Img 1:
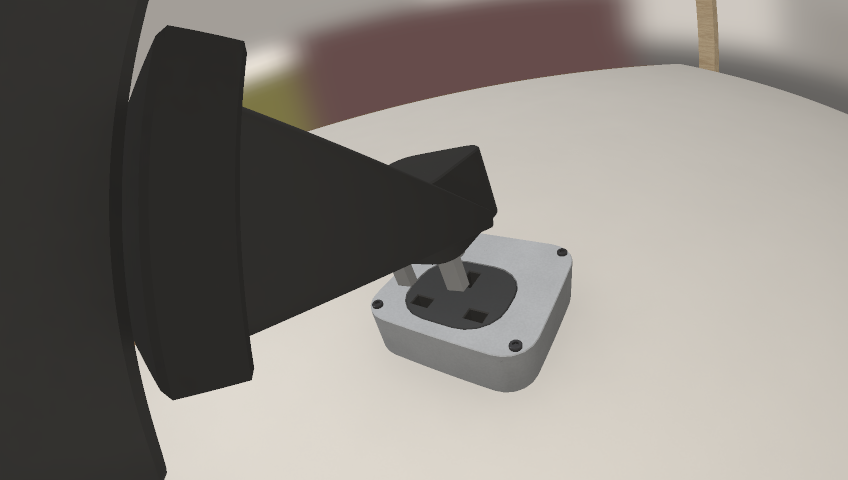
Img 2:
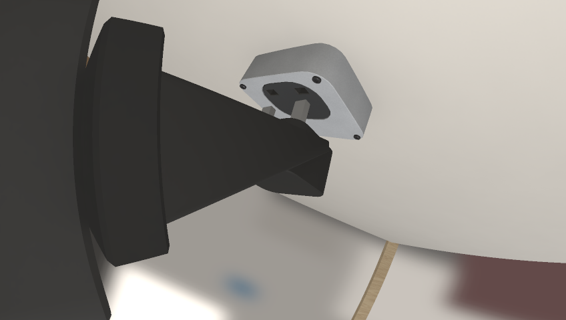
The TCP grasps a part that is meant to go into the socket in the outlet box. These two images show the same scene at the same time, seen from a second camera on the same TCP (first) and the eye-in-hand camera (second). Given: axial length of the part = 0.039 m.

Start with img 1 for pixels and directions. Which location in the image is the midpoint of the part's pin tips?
(446, 270)
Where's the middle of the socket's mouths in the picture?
(460, 291)
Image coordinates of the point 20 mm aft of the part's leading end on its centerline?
(428, 221)
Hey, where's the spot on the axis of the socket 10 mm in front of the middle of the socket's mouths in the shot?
(456, 269)
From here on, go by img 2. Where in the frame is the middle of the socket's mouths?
(295, 102)
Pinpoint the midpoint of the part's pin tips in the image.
(295, 115)
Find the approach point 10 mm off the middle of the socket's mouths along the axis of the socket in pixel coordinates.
(288, 116)
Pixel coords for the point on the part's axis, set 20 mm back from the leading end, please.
(285, 147)
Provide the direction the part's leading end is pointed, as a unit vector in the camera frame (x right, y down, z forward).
[0.26, -0.91, 0.33]
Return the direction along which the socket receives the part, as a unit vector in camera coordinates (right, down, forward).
[0.41, -0.88, 0.23]
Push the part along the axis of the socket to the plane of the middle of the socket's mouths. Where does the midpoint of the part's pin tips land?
(301, 102)
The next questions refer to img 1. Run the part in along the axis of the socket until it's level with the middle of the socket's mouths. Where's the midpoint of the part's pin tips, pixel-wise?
(450, 288)
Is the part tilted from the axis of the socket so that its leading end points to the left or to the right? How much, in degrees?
7 degrees right
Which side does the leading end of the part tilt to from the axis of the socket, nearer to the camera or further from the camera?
Nearer
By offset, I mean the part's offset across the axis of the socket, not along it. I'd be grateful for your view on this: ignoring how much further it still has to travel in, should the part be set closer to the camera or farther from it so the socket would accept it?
closer
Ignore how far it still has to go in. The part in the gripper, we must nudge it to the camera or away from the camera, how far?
To the camera, 2.8 mm.
